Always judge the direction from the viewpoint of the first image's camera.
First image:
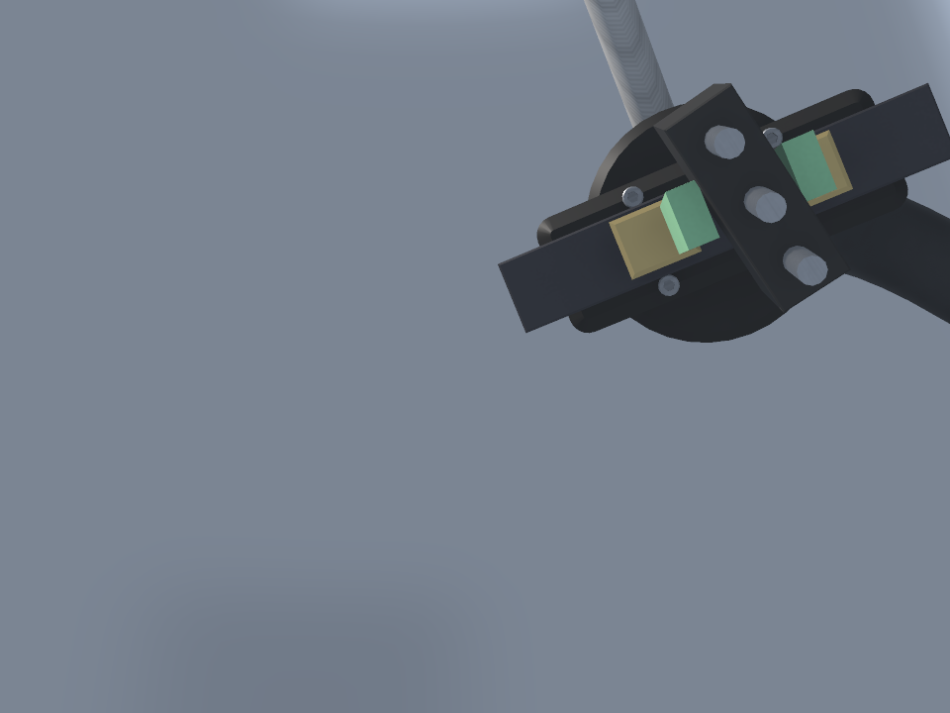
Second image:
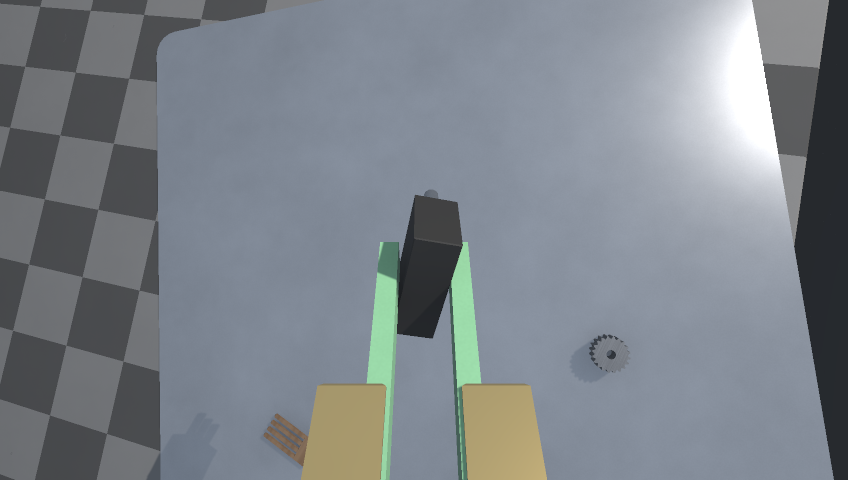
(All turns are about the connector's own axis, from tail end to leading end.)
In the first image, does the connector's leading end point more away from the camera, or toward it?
Toward

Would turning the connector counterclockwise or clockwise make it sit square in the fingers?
Clockwise

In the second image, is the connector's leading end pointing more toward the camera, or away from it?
Away
